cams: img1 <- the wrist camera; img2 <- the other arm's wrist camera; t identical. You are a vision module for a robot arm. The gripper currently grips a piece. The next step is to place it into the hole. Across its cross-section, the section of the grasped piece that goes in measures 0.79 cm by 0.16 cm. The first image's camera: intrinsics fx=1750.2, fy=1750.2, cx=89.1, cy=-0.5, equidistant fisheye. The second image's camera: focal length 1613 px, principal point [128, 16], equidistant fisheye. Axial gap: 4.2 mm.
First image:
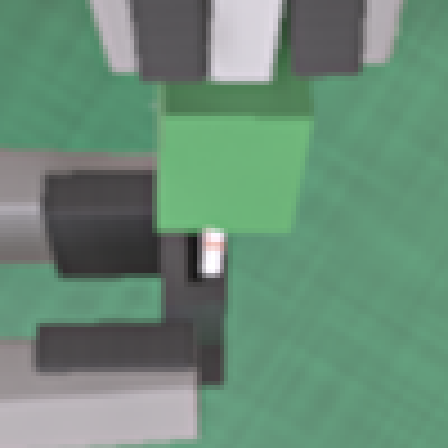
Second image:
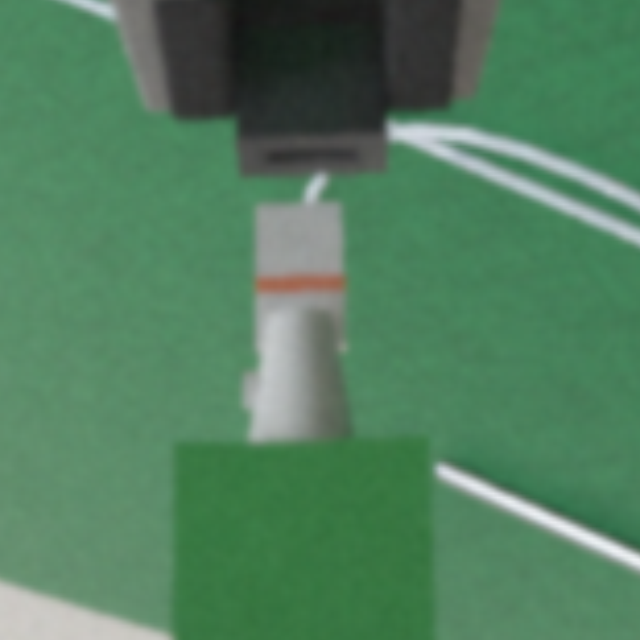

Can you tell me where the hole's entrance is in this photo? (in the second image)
[313, 156]
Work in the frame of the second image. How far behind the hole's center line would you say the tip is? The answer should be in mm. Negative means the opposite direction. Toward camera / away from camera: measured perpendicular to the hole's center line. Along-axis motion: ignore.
+1.9
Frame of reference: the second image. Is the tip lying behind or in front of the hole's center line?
Behind
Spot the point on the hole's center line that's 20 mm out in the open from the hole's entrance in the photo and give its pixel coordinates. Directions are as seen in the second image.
[318, 359]
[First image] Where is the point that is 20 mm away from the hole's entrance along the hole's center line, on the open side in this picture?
[193, 165]
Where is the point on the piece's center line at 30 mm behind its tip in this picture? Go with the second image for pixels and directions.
[304, 526]
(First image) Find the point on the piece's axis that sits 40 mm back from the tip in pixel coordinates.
[231, 56]
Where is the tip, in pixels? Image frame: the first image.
[210, 244]
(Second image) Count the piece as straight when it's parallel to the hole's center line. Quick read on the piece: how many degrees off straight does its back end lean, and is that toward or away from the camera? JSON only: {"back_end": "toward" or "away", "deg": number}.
{"back_end": "away", "deg": 2.7}
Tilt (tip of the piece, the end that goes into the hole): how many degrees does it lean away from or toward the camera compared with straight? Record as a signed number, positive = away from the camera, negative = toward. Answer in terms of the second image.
-2.7°
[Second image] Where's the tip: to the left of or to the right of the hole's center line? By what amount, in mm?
Left, 1.5 mm
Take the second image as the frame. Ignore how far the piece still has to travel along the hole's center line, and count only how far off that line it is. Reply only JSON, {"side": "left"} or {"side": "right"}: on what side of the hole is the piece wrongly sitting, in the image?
{"side": "left"}
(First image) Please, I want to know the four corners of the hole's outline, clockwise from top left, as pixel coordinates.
[185, 217], [202, 217], [202, 281], [185, 281]
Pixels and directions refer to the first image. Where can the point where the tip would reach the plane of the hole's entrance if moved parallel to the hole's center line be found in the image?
[209, 260]
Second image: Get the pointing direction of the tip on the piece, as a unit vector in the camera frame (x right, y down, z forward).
[0.02, -0.86, 0.51]
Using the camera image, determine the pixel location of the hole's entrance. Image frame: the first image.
[194, 248]
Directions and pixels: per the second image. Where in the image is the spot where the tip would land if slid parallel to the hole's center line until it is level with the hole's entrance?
[297, 166]
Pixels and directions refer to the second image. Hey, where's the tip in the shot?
[298, 206]
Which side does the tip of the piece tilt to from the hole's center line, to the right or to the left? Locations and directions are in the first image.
Left
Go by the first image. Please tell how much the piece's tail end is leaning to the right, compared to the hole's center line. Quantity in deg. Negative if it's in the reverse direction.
+2.7
